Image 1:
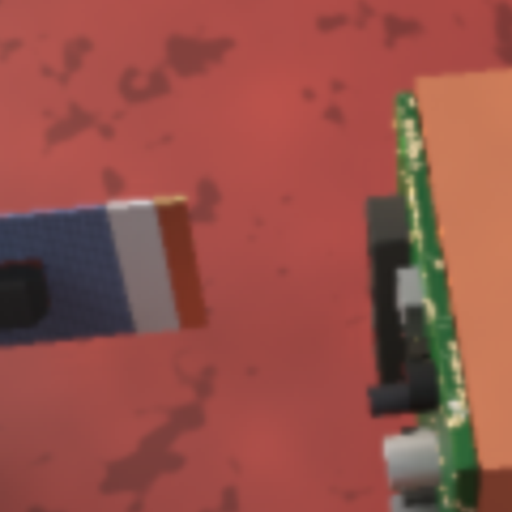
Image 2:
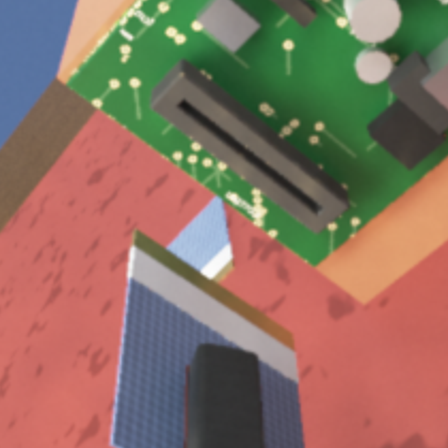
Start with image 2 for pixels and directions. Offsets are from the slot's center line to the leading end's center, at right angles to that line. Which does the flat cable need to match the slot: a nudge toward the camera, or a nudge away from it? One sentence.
It needs a nudge toward the camera.

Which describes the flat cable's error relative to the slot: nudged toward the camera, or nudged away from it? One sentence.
It's nudged away from the camera.

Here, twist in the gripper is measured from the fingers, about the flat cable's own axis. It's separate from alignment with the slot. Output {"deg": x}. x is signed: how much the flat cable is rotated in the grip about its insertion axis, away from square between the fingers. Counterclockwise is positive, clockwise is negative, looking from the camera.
{"deg": -25}

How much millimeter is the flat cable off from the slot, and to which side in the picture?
6.2 mm to the left

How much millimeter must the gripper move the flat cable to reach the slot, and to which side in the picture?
6.2 mm to the right

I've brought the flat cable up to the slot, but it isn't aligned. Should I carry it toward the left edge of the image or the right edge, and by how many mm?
The right edge, 6.2 mm
